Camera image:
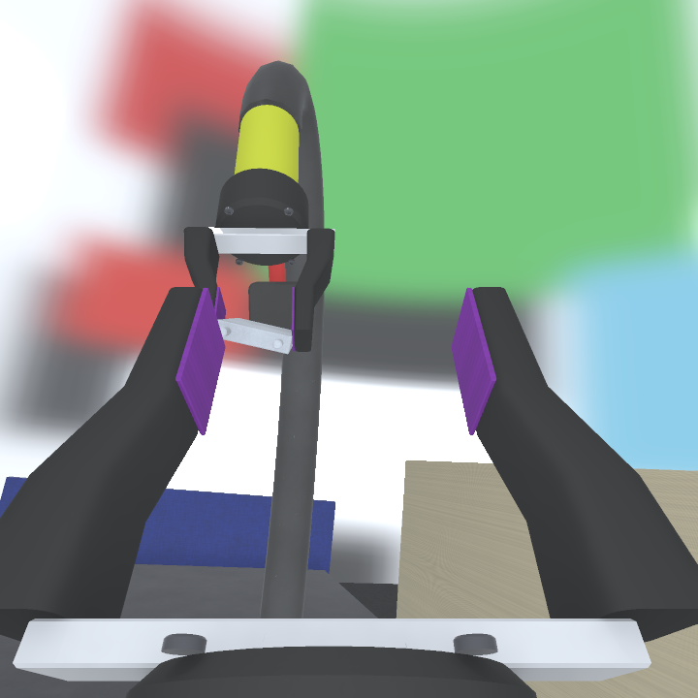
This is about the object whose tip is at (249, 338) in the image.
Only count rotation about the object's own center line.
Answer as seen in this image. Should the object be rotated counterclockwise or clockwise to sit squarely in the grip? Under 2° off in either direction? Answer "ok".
counterclockwise
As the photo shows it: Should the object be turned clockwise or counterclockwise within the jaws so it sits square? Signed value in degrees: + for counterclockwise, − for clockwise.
+13
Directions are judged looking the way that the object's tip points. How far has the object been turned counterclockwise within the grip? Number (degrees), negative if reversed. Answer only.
+13
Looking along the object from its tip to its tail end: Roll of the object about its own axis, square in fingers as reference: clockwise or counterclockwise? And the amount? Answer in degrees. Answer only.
13° clockwise
